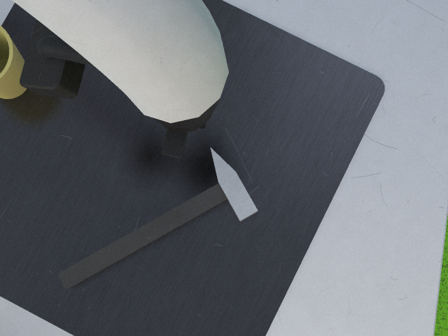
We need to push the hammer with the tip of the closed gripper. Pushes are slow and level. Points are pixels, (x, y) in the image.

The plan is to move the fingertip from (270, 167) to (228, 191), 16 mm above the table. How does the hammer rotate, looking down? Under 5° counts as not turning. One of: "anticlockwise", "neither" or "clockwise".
neither

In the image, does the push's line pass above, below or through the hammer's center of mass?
Through it

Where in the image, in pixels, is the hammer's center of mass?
(221, 195)

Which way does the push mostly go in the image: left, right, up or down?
left
